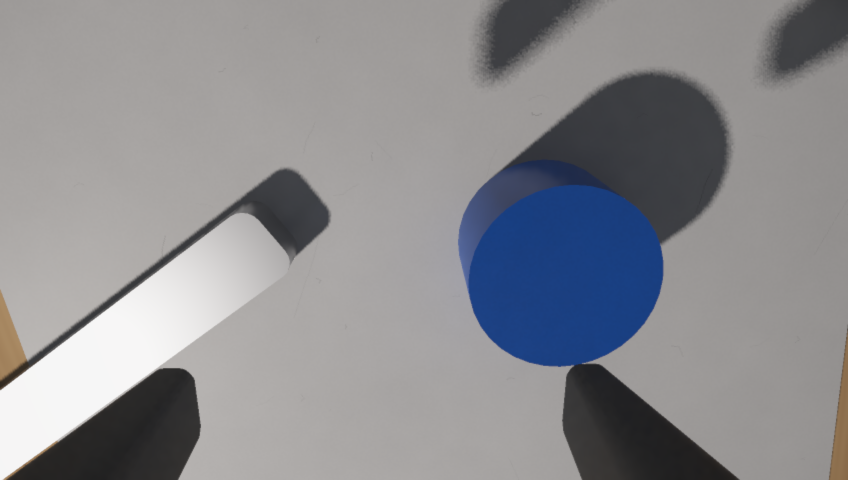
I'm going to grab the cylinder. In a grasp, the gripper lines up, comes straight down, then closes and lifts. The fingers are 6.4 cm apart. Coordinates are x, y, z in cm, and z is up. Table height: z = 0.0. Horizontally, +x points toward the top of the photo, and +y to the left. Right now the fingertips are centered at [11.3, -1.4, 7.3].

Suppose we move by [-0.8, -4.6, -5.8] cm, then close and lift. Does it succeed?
Yes
